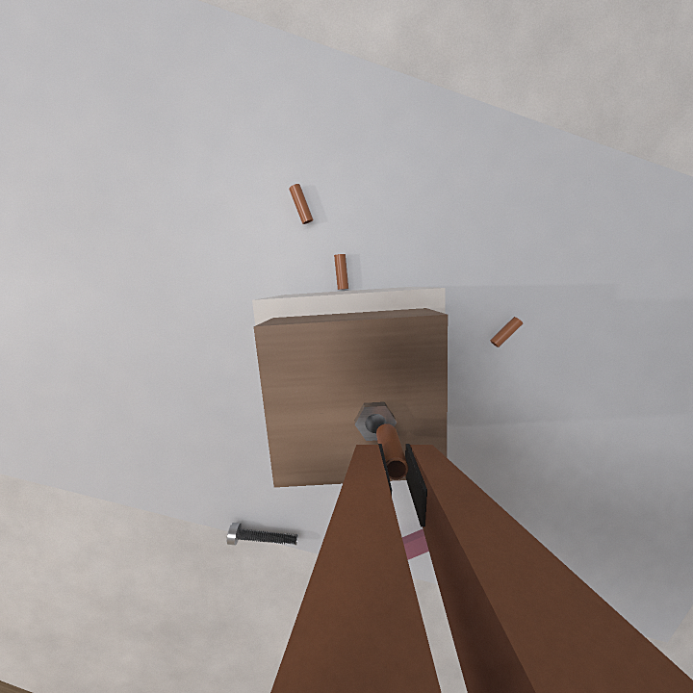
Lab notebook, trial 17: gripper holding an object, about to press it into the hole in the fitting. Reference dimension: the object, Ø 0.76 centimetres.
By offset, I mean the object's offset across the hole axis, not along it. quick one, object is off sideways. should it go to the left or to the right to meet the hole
to the left
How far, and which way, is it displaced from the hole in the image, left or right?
3.1 mm right
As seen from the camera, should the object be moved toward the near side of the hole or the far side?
near
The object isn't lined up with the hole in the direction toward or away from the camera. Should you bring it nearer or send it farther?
Nearer
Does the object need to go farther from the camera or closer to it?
Closer to the camera, by 3.5 mm.
